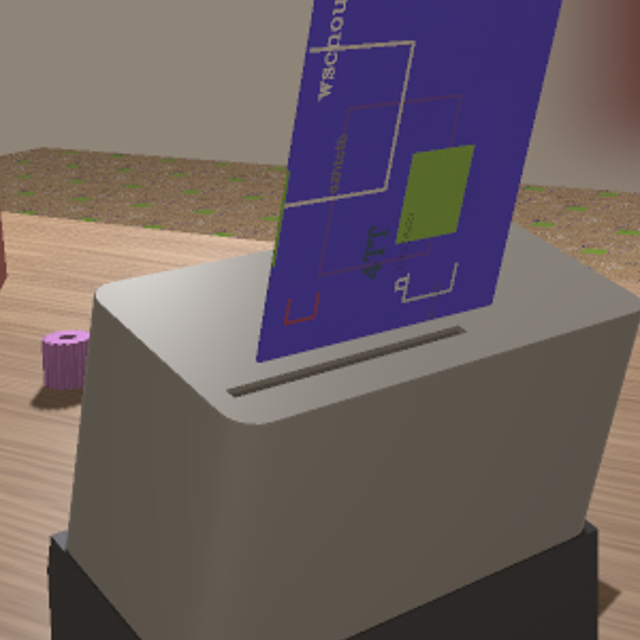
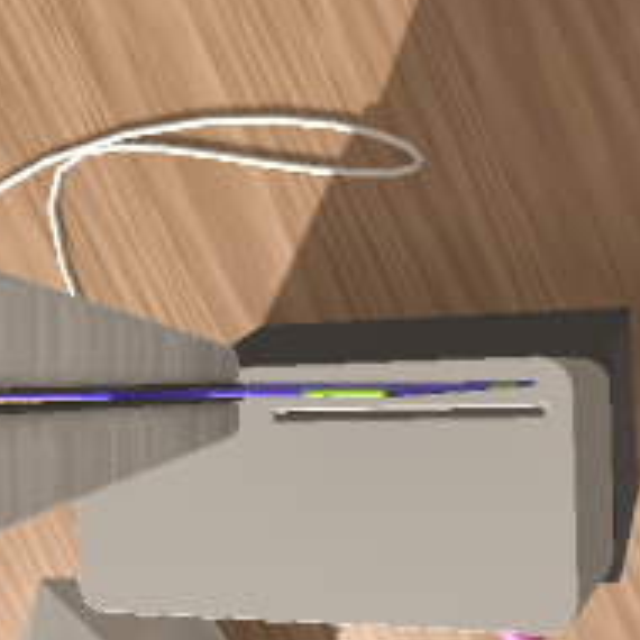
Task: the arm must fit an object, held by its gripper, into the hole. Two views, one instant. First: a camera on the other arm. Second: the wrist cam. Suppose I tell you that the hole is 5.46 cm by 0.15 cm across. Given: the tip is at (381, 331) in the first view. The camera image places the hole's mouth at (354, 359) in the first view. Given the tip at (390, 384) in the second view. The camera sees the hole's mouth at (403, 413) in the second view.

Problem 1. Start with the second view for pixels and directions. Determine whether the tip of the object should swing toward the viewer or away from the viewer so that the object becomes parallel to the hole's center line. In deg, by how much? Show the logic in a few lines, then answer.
Tip at (390, 384)
50 mm back along its center line: (283, 388)
If it were straight, that would be at (283, 388)
The difference has a component of 0.0 px away from the viewer
At about 6.42 px/mm, that's 0.0 / 6.42 = 0.0 mm
Its tail end leans asin(0.0 / 50) = 0° that way
So: 0°
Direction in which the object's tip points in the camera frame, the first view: [-0.16, 0.92, 0.37]
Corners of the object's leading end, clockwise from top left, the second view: (265, 382), (527, 381), (527, 386), (265, 387)
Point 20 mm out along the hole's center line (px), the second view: (370, 417)
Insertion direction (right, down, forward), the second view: [0.34, -0.03, 0.94]
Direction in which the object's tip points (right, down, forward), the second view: [0.34, -0.03, 0.94]
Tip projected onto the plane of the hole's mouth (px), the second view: (404, 383)
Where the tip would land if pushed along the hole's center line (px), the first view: (372, 375)
